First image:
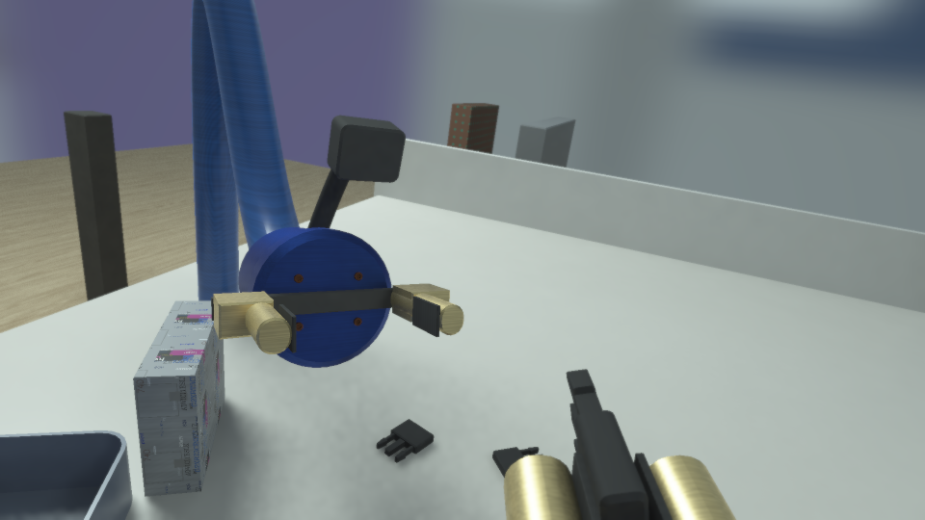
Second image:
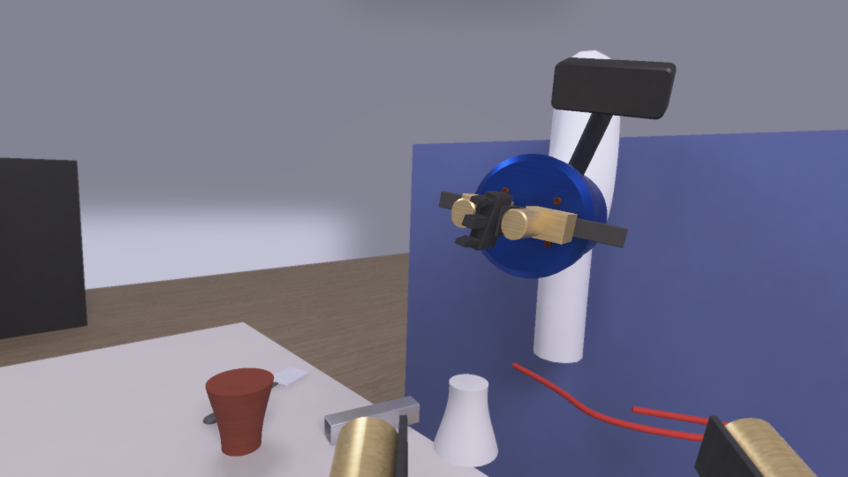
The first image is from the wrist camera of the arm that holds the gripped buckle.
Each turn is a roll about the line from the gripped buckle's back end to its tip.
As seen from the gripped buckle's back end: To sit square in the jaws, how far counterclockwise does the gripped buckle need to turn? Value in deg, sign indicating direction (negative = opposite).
-10
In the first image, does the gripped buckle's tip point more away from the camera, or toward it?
away
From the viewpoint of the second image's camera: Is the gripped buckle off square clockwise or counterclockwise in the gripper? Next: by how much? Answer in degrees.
10 degrees clockwise
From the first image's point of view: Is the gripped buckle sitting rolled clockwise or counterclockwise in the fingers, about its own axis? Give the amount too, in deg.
10 degrees counterclockwise
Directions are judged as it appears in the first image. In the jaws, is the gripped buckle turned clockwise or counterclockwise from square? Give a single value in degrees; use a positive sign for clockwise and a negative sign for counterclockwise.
-10
